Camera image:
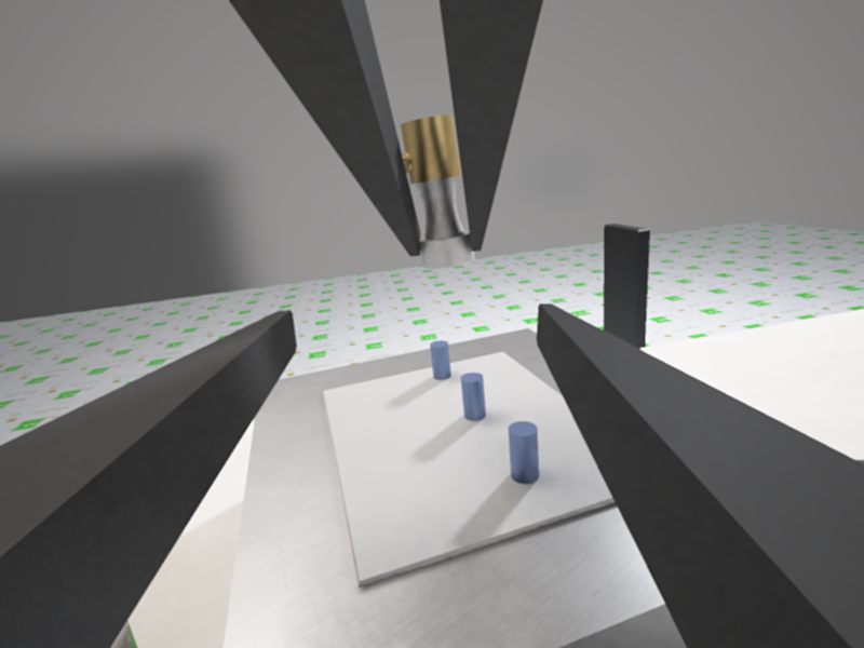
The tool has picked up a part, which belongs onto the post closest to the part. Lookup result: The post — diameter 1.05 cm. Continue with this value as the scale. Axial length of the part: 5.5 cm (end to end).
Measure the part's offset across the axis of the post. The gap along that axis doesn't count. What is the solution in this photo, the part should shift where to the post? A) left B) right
B
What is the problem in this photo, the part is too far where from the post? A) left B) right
A
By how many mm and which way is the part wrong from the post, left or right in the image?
5.5 mm left
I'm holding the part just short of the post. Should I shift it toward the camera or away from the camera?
I should shift it away from the camera.
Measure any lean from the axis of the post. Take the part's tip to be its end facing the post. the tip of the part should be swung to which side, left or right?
left
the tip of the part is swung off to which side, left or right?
right
